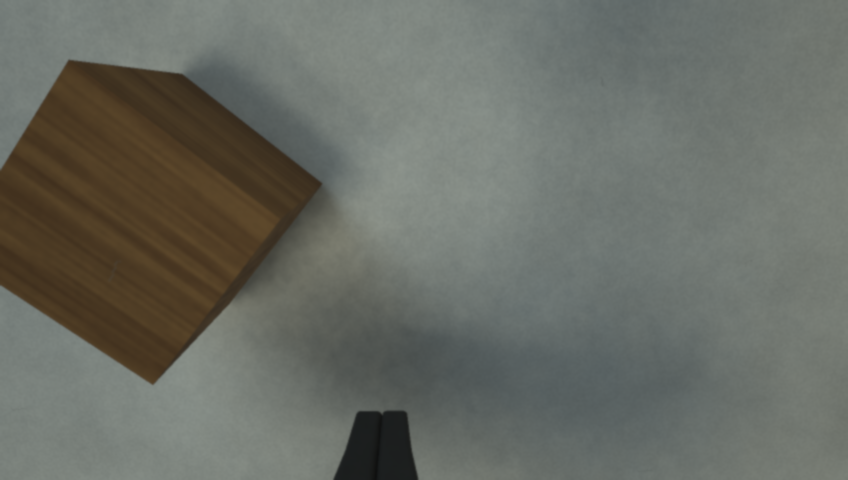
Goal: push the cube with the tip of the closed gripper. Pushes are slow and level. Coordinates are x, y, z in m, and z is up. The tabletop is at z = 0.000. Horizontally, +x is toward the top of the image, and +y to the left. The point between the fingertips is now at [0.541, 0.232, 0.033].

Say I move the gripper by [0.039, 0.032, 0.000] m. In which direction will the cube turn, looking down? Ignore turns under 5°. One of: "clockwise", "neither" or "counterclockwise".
counterclockwise
